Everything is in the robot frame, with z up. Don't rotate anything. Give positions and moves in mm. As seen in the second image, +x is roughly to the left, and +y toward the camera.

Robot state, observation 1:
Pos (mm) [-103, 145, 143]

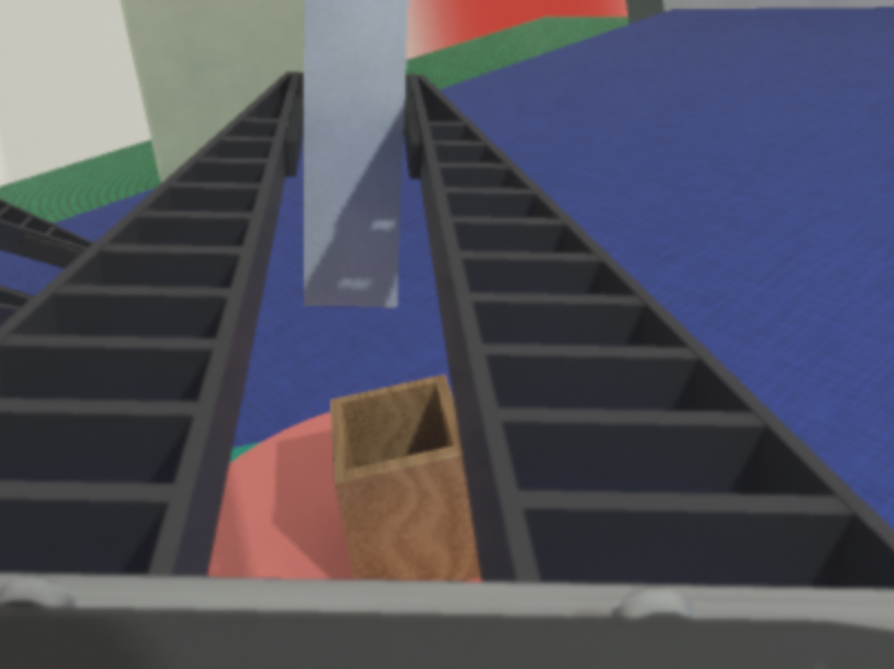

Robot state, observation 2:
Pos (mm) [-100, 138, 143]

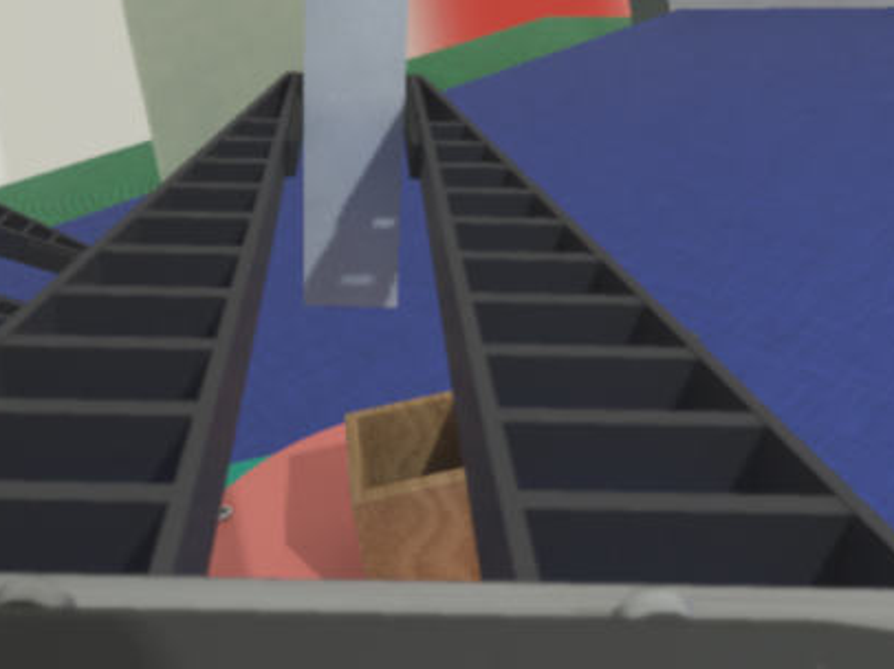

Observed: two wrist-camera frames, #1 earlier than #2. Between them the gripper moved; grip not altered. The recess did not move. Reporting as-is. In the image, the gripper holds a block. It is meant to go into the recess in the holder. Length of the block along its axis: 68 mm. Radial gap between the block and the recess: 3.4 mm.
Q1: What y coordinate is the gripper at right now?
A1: 138 mm
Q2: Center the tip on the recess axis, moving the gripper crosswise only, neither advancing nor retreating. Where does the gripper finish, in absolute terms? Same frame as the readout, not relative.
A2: [-107, 124, 143]
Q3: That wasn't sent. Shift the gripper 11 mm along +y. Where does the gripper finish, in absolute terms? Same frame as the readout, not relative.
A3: [-100, 149, 143]
